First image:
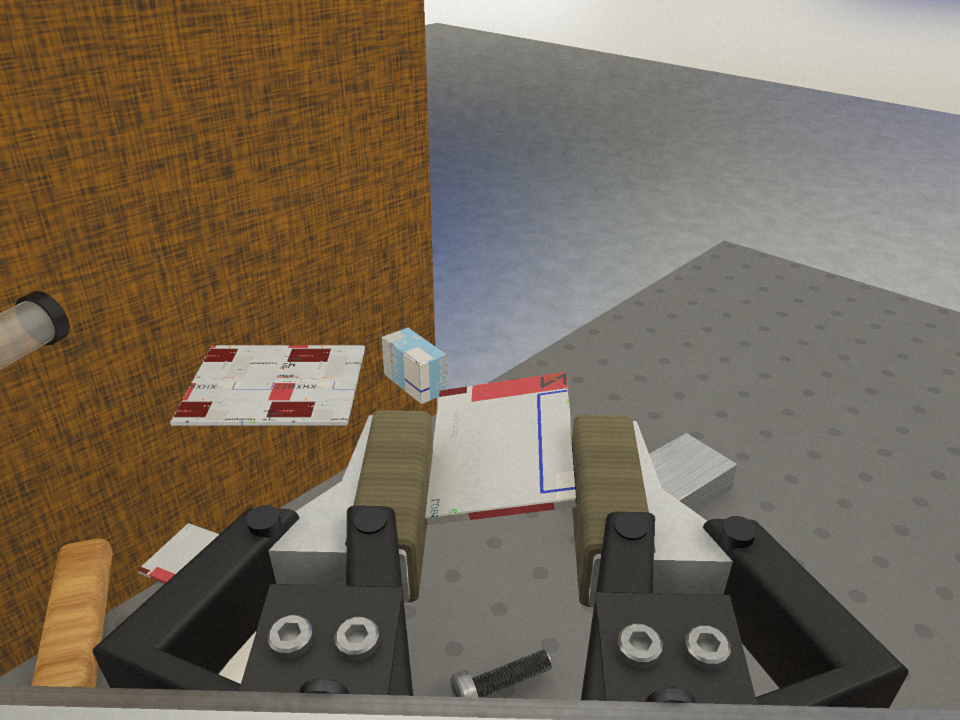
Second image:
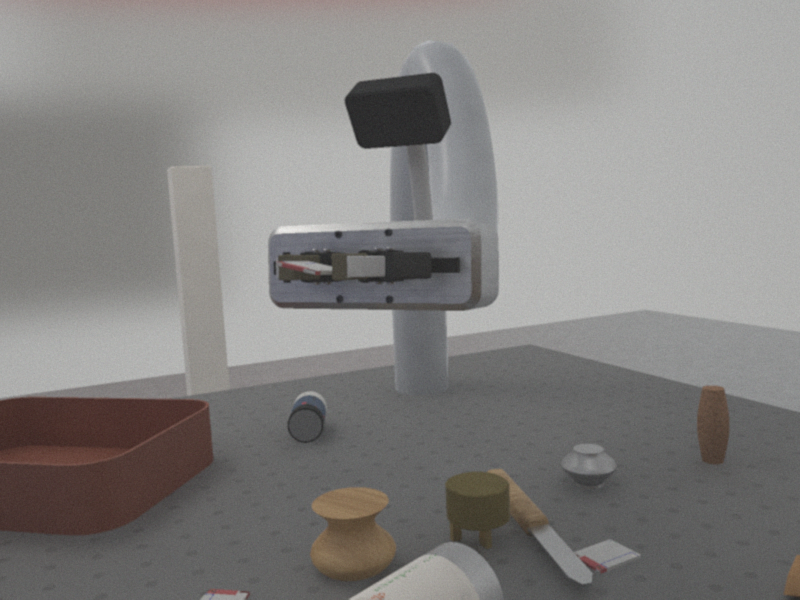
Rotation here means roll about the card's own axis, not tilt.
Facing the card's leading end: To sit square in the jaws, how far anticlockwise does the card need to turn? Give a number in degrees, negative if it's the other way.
12
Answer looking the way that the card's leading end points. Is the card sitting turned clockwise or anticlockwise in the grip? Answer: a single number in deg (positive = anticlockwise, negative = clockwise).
12
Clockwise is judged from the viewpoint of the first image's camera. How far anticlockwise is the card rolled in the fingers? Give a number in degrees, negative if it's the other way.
12
